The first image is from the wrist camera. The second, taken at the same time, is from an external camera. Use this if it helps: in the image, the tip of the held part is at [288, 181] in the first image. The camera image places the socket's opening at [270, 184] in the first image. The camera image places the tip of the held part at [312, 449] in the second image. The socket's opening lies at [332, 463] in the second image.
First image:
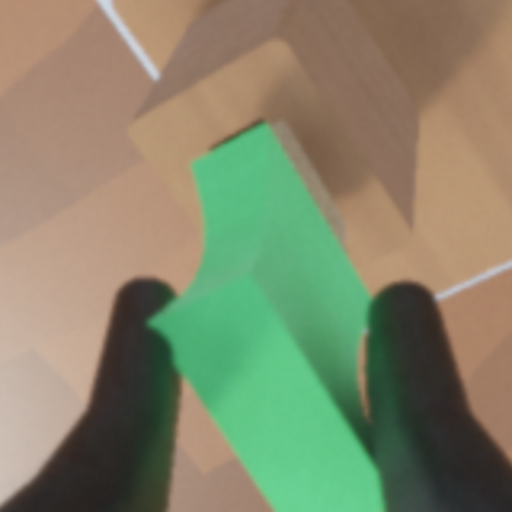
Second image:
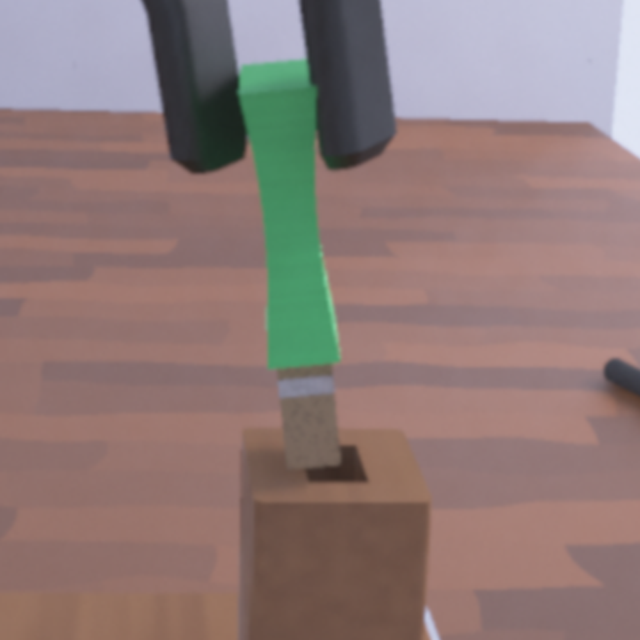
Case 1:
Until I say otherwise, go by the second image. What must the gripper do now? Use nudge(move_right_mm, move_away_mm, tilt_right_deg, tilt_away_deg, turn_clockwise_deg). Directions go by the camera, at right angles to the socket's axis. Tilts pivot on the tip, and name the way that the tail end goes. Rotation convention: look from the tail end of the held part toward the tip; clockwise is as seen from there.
nudge(2.5, 0.1, 7, 1, -4)

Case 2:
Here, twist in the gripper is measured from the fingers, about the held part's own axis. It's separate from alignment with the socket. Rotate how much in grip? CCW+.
-31°
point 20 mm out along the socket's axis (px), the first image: [241, 281]
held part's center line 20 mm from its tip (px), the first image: [284, 266]
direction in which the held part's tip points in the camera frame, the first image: [0.07, -0.39, 0.92]
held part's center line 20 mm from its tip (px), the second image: [296, 285]
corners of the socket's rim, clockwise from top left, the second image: [298, 444], [356, 445], [369, 482], [308, 482]
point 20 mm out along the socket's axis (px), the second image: [339, 298]
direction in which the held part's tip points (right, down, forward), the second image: [0.09, 0.93, 0.35]
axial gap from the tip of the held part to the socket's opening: 2 mm
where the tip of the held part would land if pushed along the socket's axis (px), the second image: [312, 462]
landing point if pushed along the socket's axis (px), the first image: [290, 174]

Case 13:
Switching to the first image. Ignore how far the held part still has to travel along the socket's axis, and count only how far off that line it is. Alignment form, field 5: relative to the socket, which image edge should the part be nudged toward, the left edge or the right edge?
Left edge

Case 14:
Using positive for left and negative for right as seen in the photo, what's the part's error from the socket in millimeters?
-2 mm
